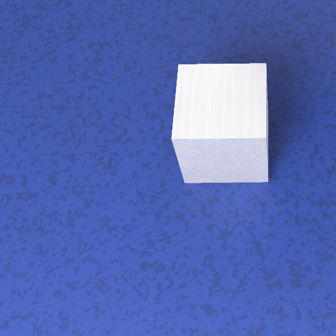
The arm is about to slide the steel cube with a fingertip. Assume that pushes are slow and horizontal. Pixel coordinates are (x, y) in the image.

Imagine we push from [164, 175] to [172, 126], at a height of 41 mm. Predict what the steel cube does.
It slides, and turns clockwise by about 25° (seen from above).

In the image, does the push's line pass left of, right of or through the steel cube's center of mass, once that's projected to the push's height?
Left of it

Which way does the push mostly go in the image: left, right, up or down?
up
